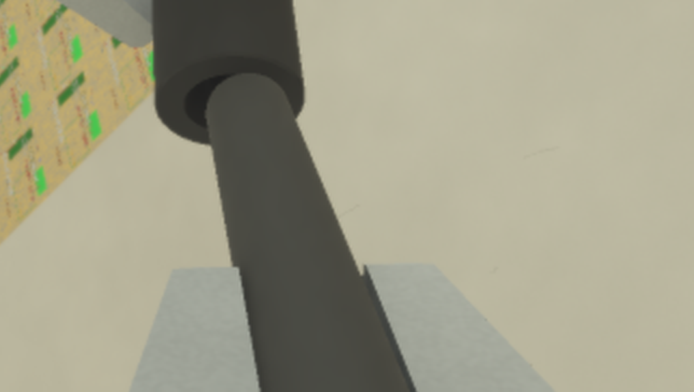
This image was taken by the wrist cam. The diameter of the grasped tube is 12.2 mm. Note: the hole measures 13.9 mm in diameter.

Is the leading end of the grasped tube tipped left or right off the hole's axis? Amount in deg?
3 deg left

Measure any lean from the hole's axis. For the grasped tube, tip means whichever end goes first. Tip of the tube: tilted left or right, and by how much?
Left by 3°

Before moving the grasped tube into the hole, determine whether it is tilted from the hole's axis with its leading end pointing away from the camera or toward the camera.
Away

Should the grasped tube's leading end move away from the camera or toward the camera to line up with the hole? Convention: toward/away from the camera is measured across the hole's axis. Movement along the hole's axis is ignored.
Away

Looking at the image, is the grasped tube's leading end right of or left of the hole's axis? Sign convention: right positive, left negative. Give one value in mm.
3

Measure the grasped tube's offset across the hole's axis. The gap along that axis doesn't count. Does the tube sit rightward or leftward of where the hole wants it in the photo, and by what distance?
Rightward, 3 mm
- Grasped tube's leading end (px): (247, 113)
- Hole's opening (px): (229, 103)
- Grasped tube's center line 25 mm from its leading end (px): (265, 172)
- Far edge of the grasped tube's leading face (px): (252, 152)
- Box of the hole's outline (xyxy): [183, 74, 275, 131]
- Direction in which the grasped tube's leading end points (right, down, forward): [0.04, -0.26, 0.97]
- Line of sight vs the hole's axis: 52 deg
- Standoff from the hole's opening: 5 mm
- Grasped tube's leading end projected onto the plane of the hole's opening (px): (245, 85)
